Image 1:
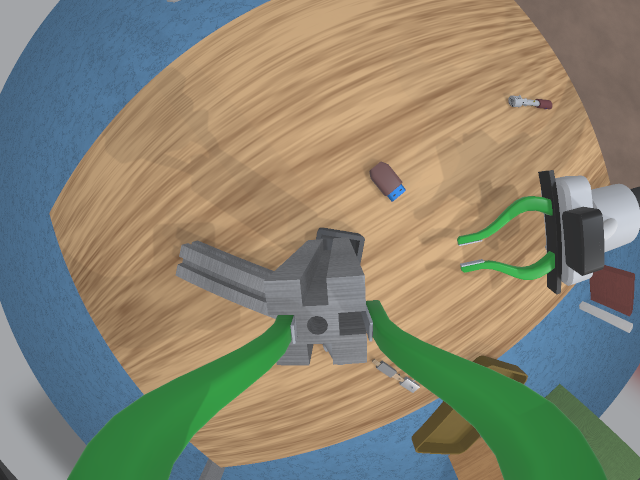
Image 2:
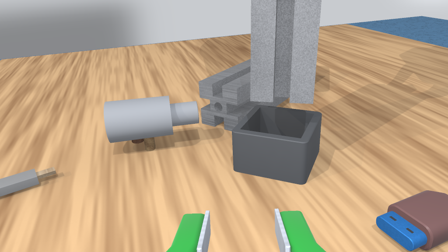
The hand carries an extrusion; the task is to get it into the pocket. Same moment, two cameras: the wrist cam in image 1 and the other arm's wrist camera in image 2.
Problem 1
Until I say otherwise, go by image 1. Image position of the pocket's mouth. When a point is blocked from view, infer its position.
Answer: (337, 256)
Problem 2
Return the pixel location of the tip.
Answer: (329, 258)
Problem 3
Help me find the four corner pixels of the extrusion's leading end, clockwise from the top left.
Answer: (307, 240), (348, 237), (350, 276), (311, 279)
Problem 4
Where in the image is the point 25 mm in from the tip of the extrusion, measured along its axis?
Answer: (328, 265)
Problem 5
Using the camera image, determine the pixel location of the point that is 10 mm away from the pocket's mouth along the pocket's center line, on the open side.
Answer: (338, 259)
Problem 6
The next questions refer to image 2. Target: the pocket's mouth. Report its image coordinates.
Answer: (278, 121)
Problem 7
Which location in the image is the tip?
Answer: (282, 93)
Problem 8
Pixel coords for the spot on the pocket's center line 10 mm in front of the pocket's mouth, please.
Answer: (278, 103)
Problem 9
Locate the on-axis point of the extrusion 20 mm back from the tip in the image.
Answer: (284, 54)
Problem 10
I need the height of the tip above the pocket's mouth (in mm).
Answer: 13 mm
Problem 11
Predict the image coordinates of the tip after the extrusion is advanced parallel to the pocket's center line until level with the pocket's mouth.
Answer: (281, 116)
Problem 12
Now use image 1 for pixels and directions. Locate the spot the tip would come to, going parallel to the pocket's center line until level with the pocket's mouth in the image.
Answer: (329, 255)
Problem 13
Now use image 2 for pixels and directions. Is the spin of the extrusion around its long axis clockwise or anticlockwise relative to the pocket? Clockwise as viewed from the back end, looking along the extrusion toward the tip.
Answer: Anticlockwise
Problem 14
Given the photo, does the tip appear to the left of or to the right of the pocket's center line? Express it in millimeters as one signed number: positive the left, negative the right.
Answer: -2
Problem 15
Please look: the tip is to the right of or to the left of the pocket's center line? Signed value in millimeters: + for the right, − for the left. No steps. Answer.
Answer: 2
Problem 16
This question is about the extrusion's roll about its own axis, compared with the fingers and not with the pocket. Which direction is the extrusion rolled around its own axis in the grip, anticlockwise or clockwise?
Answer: Anticlockwise
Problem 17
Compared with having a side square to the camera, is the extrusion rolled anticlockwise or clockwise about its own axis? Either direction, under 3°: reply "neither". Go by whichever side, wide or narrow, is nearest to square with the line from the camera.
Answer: neither
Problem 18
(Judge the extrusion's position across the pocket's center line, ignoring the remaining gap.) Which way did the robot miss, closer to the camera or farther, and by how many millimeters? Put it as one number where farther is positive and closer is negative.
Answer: +6 mm
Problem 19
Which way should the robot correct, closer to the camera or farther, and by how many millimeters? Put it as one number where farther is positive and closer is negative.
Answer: -6 mm
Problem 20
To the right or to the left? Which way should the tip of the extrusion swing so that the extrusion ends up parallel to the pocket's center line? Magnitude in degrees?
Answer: Right, 1°
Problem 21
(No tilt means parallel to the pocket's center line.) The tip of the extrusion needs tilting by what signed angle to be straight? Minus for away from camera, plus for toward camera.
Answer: -2°
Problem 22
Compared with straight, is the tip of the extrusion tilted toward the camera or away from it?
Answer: The tip is tilted 2° toward the camera.
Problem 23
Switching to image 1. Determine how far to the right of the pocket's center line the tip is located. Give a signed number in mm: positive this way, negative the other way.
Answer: -6
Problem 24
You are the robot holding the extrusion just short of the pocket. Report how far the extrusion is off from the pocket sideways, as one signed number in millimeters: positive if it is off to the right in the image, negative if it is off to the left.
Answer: -6 mm
